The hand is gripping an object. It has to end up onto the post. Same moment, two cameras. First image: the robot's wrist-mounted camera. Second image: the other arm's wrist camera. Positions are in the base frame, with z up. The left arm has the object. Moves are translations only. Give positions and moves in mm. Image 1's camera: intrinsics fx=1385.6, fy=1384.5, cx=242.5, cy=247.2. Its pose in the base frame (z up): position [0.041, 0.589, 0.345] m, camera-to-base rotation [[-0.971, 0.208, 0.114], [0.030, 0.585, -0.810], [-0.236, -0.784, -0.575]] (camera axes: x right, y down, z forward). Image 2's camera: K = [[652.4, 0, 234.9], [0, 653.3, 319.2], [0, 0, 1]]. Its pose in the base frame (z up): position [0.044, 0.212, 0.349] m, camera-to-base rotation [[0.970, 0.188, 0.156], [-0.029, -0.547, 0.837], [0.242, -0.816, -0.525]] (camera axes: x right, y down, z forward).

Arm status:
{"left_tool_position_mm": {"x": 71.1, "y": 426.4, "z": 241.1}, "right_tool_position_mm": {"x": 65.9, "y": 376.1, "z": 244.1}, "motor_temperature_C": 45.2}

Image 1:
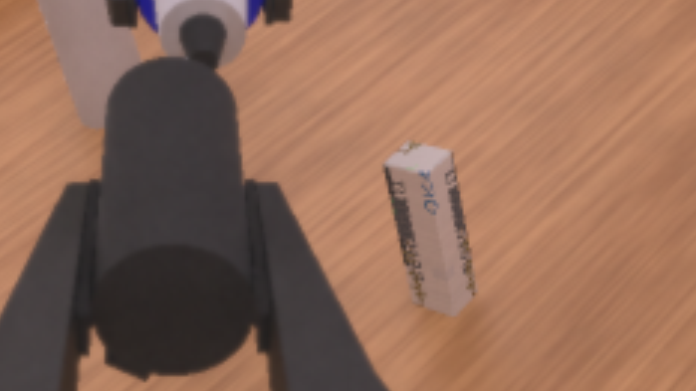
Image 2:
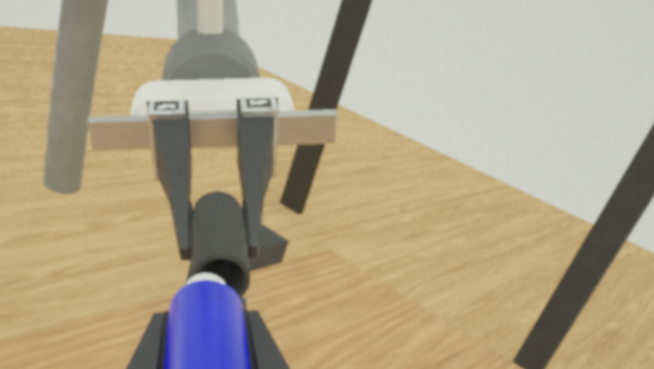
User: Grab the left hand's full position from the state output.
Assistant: {"x": 71.1, "y": 426.4, "z": 241.1}

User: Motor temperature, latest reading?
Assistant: 45.2 C
